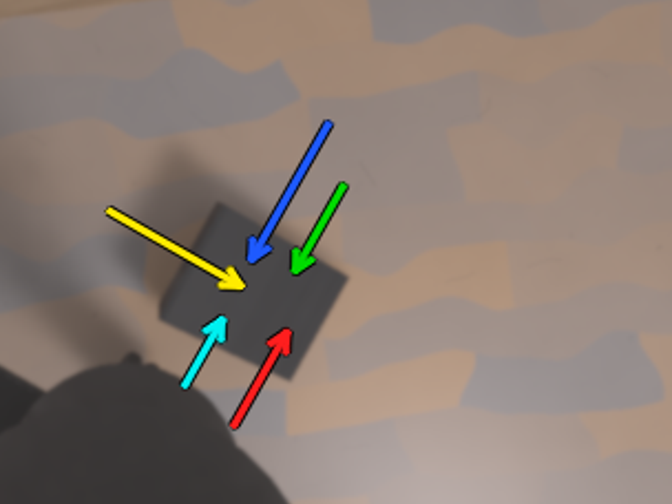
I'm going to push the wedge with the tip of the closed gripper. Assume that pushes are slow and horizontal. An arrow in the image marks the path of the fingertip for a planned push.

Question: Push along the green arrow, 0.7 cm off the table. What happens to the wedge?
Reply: It slides, and turns clockwise by about 20° (seen from above).

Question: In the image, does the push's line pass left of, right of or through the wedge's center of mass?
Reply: Right of it

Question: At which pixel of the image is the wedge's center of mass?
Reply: (237, 283)

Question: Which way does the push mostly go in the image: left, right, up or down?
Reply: down
